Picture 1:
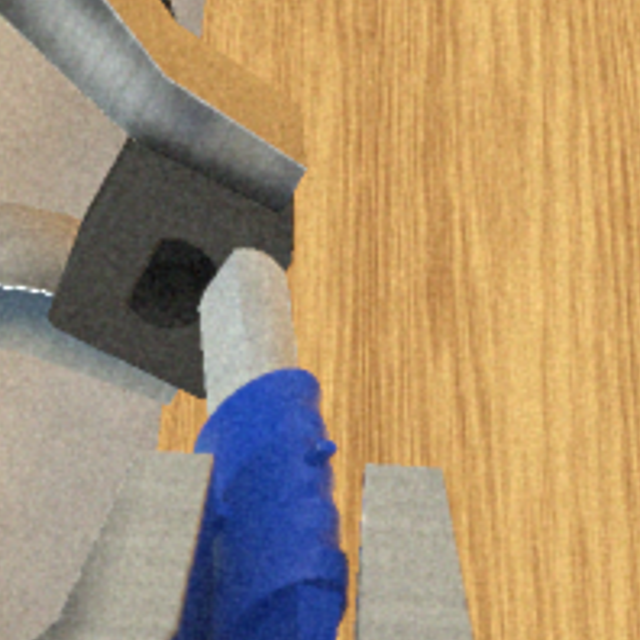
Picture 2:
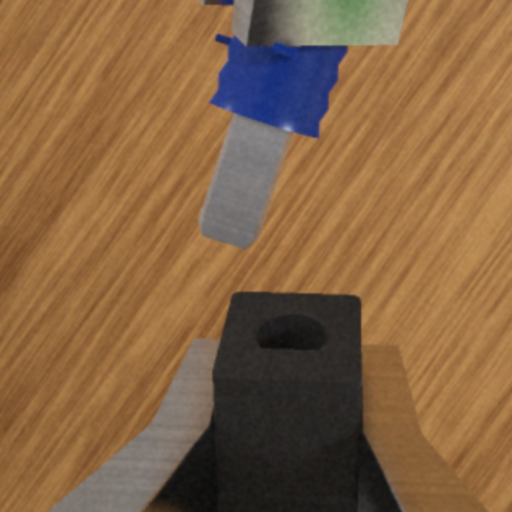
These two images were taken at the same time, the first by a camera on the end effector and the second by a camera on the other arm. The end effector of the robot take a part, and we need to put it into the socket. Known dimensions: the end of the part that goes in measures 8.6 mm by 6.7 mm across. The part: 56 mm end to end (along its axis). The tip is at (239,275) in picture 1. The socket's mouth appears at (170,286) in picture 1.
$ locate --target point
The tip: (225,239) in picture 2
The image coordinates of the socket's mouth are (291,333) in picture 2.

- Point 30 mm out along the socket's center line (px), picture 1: (140,440)
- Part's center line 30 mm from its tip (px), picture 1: (272,568)
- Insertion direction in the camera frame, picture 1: [-0.03, -0.18, 0.98]
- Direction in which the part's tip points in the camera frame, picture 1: [-0.14, -0.55, 0.82]
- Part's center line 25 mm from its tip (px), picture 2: (282,63)
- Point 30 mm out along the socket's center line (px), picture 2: (291,128)
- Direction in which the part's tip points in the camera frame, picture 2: [-0.31, 0.95, 0.03]
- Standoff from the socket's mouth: 0.0122 m
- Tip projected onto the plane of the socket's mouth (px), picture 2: (227,315)
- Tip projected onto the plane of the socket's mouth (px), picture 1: (244,224)

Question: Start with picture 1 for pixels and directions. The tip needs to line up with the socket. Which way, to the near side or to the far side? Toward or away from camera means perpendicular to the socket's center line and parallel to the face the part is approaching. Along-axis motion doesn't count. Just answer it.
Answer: Far side

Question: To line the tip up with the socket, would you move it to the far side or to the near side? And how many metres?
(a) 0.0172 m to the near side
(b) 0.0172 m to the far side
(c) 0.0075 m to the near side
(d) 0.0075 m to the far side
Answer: d

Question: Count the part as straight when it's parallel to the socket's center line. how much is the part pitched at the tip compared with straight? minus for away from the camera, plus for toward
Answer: +22°

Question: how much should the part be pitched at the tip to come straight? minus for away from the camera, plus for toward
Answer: -22°

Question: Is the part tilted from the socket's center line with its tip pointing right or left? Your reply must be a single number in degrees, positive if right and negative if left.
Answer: -10

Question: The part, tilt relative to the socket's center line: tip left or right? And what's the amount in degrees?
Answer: Left, 10 degrees

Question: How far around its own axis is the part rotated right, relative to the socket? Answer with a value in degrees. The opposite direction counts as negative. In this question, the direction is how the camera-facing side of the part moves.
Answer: -1
